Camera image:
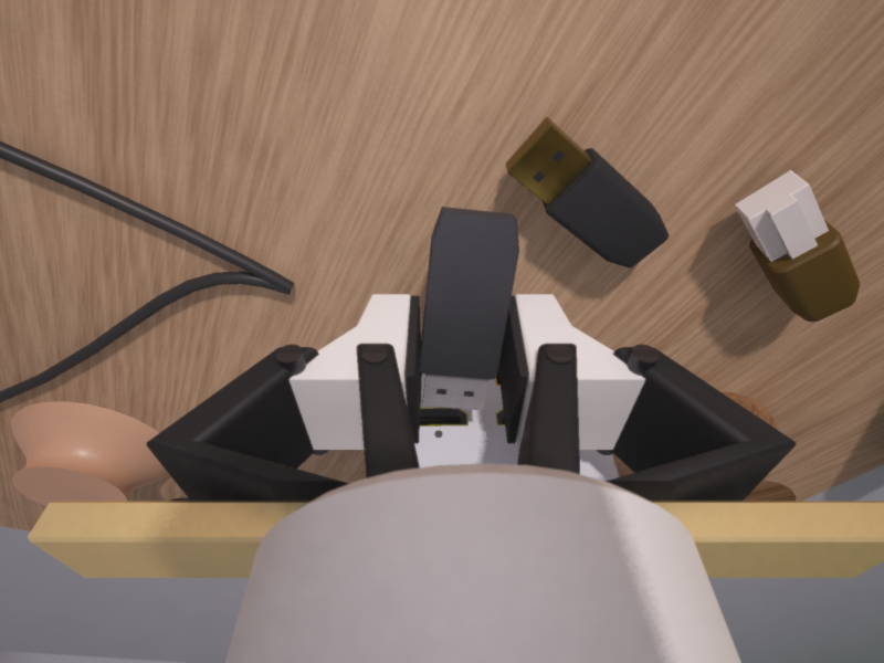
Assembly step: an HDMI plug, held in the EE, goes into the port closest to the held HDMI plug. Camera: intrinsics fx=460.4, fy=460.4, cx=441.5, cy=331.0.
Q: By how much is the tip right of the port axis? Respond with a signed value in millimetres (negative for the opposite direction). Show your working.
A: Tip at (452,403), port at (438,416)
Gap along the axis ≈ 12.3 mm
Pushed straight in, it lands at (451,433)
Its miss has a component of 13.6 px right
Scale that way ≈ 3.91 px/mm
Offset = 13.6 / 3.91 = 3.5 mm
=> 3.5

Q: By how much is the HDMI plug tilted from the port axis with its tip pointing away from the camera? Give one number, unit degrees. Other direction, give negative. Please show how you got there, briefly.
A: If it were straight, the HDMI plug would be seen about 38° from end-on
It's seen about 58° from end-on
Its back end leans 58 - 38 = 20° away from the camera, so its tip points toward the camera
=> -20

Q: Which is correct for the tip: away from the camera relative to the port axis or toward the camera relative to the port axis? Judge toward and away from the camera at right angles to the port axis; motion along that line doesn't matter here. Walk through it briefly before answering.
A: Tip at (452,403), port at (438,416)
Gap along the axis ≈ 12.3 mm
Pushed straight in, it lands at (451,433)
Its miss has a component of 16.5 px toward the camera
Scale that way ≈ 3.28 px/mm
Offset = 16.5 / 3.28 = 5.0 mm
=> toward

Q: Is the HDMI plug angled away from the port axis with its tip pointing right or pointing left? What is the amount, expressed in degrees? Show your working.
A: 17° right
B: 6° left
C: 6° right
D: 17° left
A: Tip at (452,403)
30 mm back along its center line: (469,280)
If it were straight, that would be at (455,305)
The difference has a component of 15.4 px right
At about 5.07 px/mm, that's 15.4 / 5.07 = 3.0 mm
Its back end leans asin(3.0 / 30) = 6° that way, so its tip points left
=> B

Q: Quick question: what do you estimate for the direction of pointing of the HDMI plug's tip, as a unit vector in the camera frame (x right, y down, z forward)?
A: [-0.11, 0.91, 0.40]
